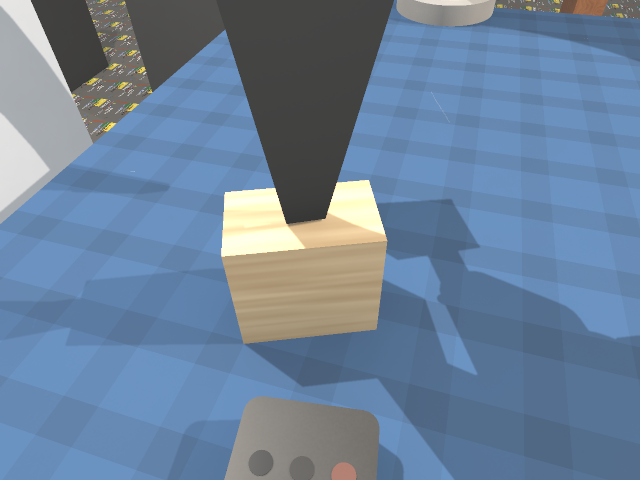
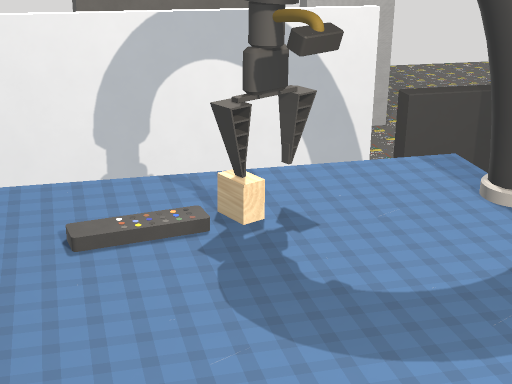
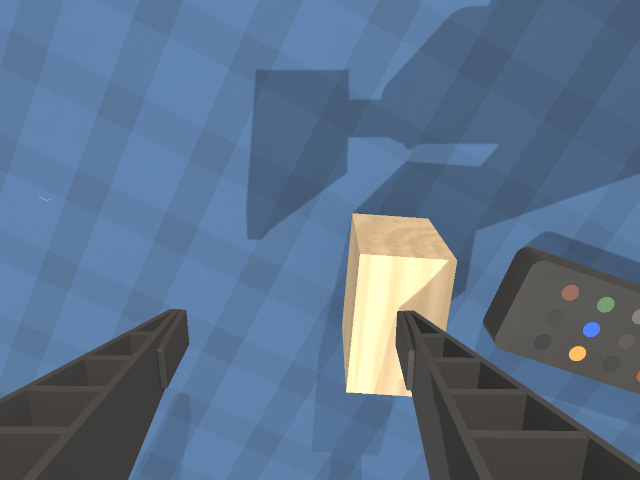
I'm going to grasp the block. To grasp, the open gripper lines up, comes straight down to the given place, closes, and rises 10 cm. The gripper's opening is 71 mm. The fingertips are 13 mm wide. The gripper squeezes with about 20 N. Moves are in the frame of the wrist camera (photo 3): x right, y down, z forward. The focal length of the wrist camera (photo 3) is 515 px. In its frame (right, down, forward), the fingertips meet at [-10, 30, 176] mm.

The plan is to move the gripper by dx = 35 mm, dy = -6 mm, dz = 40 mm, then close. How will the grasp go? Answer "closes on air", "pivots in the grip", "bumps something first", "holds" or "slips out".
holds

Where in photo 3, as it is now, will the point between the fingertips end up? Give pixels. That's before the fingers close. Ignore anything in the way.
[381, 297]

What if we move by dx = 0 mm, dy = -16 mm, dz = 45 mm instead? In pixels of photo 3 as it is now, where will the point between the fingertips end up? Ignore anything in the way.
[297, 271]

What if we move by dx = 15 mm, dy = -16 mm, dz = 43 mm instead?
[333, 273]

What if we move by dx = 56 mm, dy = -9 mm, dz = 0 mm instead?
[454, 302]

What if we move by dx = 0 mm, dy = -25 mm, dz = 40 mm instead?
[297, 250]

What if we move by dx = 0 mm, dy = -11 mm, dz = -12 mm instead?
[289, 300]

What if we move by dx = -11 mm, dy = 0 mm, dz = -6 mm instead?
[256, 330]
